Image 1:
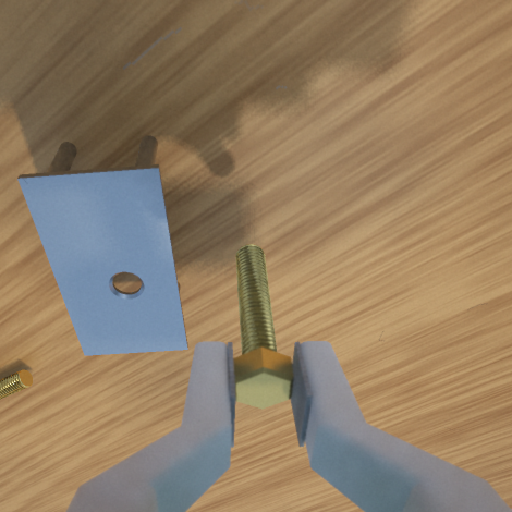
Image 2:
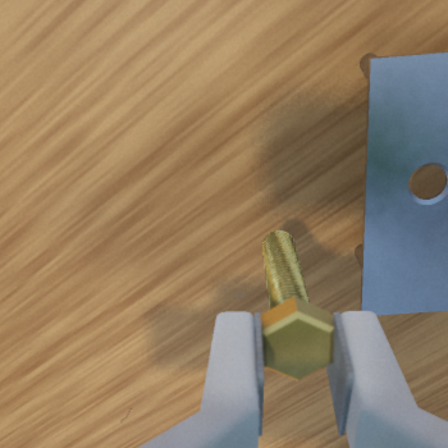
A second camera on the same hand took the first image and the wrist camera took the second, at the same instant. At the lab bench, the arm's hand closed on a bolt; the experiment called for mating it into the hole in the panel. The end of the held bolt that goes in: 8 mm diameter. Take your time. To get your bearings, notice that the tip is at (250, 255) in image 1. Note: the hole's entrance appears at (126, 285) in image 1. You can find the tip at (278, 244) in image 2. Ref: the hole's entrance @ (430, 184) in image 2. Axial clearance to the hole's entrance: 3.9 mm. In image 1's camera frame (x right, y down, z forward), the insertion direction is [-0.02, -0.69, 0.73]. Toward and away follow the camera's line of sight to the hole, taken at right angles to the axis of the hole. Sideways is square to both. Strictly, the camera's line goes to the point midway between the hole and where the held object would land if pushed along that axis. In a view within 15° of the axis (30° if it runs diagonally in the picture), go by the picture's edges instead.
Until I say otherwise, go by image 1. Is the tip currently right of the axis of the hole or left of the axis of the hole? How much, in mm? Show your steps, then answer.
Tip at (250, 255), hole at (126, 285)
Gap along the axis ≈ 3.9 mm
Pushed straight in, it lands at (249, 246)
Its miss has a component of 120.5 px right
Scale that way ≈ 3.5 px/mm
Offset = 120.5 / 3.5 = 34.4 mm
Answer: Right, 34.4 mm

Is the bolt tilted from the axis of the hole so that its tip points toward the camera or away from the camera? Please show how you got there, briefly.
If it were straight, the bolt would be seen about 36° from end-on
It's seen about 38° from end-on
Its rear end leans 38 - 36 = 2° away from the camera, so its tip points toward the camera
Answer: Toward

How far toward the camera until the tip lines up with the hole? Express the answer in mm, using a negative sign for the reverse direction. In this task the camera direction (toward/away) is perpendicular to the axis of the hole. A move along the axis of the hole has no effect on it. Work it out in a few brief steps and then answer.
Image 1: tip at (250, 255), hole at (126, 285)
Image 2: tip at (278, 244), hole at (430, 184)
Let g be the gap along the axis, d the offset away from image 1's camera, and s the offset to the right in image 1
s ≈ 34.4 mm
In image 1 it looks -14.5 mm out along the axis: 0.65 g + 0.75 d - 0.14 s = -14.5
In image 2 it looks -12.0 mm out along the axis: 0.45 g - 0.58 d - 0.68 s = -12.0
Solving: g = 4.1 mm, d = -16.5 mm
Answer: -16.5

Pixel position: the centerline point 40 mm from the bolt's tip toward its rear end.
(261, 371)

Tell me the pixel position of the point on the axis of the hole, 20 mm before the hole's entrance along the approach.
(117, 333)

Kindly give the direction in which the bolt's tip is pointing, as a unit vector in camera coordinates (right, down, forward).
[-0.01, -0.72, 0.70]

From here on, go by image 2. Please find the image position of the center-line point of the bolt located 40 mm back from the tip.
(294, 333)

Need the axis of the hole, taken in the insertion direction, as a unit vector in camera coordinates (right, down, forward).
[-0.01, -0.50, 0.87]

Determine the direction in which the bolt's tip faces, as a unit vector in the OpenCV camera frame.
[-0.02, -0.46, 0.89]

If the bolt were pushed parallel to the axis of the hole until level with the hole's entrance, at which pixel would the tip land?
(277, 237)
